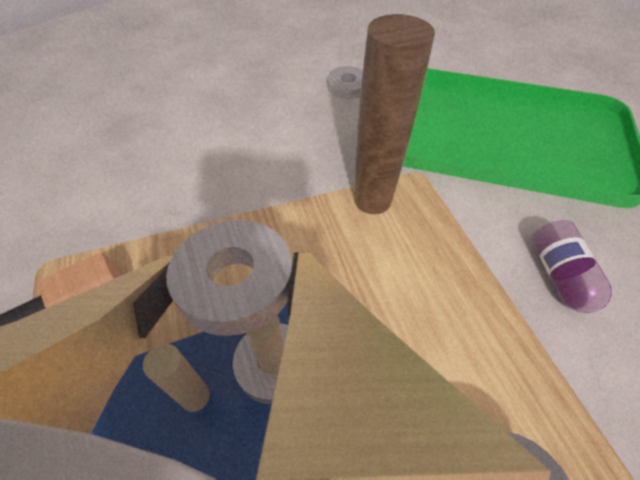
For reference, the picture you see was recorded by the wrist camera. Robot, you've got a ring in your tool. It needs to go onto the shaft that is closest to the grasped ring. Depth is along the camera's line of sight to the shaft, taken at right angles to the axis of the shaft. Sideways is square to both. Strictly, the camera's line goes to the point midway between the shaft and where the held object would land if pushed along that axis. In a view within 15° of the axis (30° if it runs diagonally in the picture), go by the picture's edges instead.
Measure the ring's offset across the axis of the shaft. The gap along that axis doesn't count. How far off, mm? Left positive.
5 mm
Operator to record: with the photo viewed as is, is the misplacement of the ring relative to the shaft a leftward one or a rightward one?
Leftward
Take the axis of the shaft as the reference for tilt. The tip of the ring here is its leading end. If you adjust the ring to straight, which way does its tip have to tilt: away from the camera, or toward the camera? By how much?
Away from the camera, 3 degrees
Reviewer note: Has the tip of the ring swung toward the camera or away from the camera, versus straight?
The tip has swung 3° toward the camera.
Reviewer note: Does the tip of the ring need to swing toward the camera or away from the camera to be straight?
The tip needs to swing 3° away from the camera.
